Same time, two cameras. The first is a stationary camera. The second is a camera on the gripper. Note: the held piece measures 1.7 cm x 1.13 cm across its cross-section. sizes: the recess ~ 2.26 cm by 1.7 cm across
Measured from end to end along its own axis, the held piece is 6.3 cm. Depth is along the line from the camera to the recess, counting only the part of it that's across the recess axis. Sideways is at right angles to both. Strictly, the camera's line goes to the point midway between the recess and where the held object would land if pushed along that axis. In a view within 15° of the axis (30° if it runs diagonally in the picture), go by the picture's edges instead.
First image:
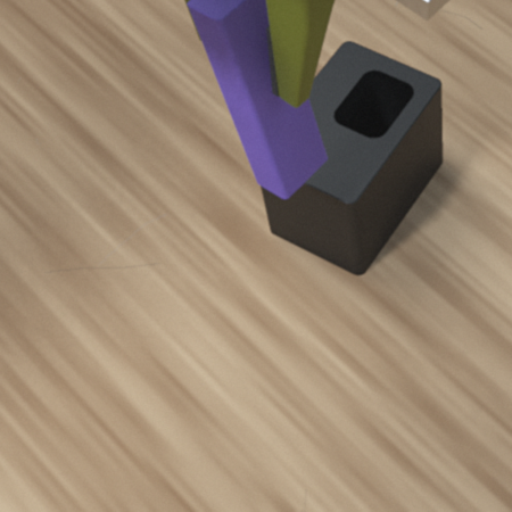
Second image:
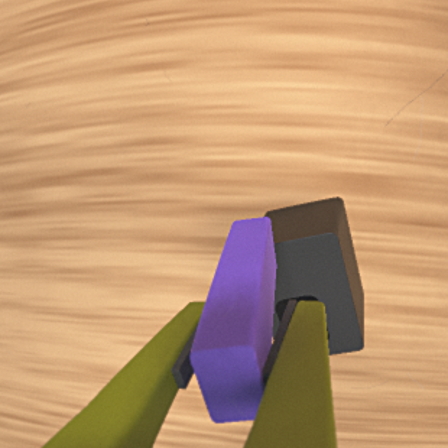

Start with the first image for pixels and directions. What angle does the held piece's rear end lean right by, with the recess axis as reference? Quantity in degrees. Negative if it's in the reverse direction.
-7

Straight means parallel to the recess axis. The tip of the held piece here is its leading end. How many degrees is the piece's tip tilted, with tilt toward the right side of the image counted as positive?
7°

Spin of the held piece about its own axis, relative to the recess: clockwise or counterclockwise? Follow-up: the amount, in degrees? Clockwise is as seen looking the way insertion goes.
clockwise, 9°

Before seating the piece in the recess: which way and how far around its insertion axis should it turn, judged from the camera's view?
counterclockwise 9°

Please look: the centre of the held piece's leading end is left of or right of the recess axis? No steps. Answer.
left

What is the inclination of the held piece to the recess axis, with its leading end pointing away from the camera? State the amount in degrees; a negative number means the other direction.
-5

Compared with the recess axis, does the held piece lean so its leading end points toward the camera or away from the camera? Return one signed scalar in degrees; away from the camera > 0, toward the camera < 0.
-5

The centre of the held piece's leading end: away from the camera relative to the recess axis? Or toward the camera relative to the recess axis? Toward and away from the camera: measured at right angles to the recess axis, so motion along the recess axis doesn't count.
toward
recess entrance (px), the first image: x=374, y=103
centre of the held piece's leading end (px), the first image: x=292, y=170
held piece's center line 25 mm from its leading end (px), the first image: x=269, y=105
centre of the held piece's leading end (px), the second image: x=254, y=245
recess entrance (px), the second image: x=302, y=322
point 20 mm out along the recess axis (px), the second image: x=296, y=356
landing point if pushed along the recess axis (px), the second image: x=266, y=222
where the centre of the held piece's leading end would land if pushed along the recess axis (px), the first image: x=299, y=209
